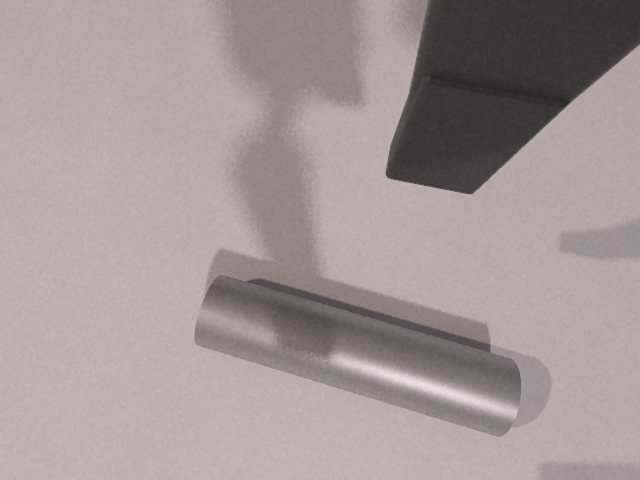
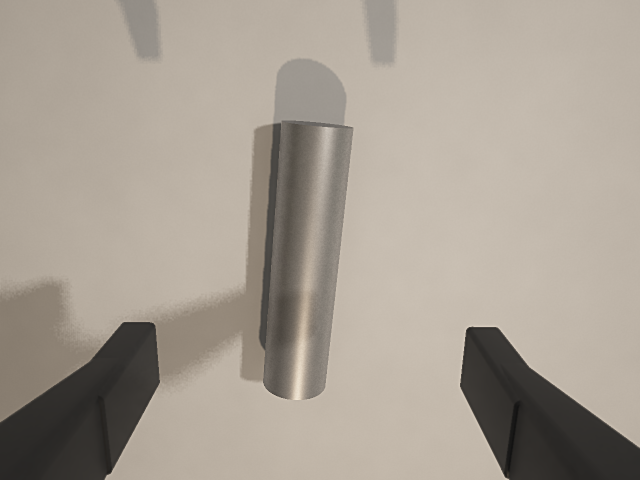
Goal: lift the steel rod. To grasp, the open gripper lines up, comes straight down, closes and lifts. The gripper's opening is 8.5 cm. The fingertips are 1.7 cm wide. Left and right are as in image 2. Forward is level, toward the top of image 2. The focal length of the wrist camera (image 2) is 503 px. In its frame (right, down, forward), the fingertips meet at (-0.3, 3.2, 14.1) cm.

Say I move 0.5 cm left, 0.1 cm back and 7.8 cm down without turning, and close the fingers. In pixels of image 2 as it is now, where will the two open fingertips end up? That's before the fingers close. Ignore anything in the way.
(200, 265) and (398, 268)

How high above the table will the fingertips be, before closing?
2.7 cm

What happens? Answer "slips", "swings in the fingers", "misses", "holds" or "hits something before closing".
slips

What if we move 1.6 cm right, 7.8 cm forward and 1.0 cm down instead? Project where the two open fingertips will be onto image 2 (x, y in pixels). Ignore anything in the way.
(206, 61) and (537, 68)
